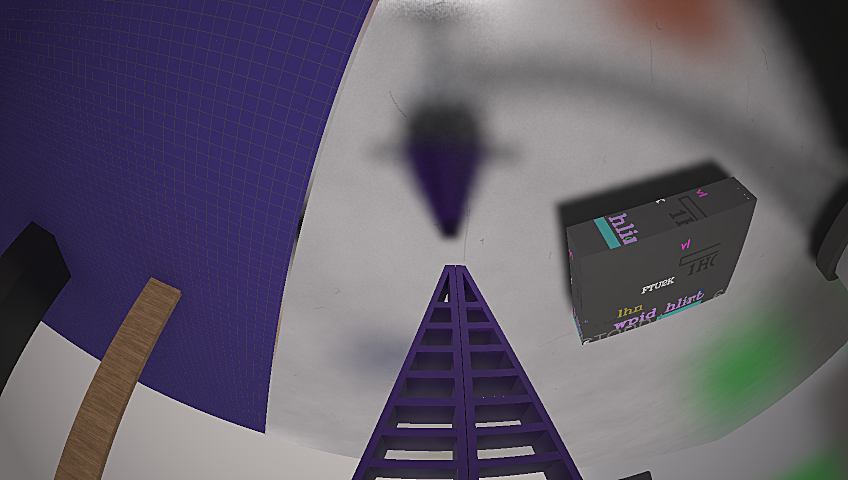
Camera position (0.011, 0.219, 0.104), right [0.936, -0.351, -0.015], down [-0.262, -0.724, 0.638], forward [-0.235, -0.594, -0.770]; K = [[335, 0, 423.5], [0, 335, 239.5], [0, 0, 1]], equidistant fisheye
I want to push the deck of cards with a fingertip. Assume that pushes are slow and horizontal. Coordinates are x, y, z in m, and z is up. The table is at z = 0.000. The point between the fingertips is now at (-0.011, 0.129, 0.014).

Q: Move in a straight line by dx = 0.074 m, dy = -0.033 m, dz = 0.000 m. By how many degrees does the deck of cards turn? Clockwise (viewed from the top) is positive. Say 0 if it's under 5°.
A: 0

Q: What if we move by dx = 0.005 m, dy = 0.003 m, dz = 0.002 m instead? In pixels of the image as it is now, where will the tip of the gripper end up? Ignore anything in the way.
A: (464, 273)

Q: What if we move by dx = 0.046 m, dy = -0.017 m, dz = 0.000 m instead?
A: (572, 274)
